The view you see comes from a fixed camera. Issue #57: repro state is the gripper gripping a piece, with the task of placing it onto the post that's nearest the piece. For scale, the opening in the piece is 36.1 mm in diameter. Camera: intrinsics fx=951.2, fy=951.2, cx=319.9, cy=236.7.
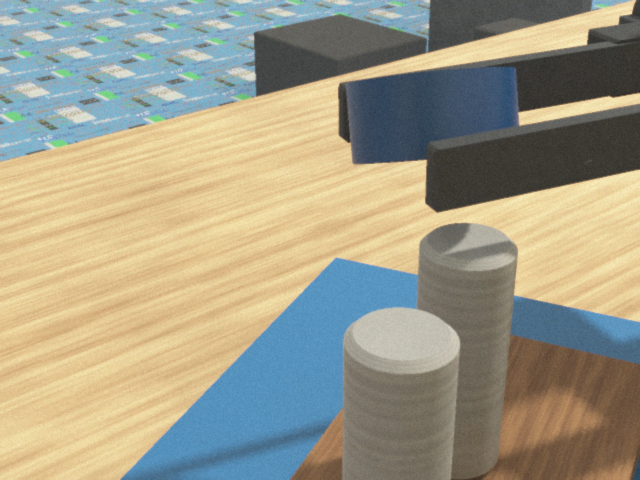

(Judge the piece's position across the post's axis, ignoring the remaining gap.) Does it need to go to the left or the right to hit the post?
right
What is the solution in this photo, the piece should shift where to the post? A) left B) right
B
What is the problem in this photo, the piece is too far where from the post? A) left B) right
A
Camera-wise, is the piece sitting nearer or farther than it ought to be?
farther
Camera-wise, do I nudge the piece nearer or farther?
nearer
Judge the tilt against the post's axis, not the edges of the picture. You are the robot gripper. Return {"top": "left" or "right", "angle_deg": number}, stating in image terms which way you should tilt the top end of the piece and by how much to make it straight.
{"top": "right", "angle_deg": 7}
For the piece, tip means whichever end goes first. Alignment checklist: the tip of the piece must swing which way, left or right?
left
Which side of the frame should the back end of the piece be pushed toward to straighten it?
Right
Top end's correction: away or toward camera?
toward
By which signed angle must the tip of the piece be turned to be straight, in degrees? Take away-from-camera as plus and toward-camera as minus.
+20°
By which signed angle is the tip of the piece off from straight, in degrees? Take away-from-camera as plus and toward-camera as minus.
-20°
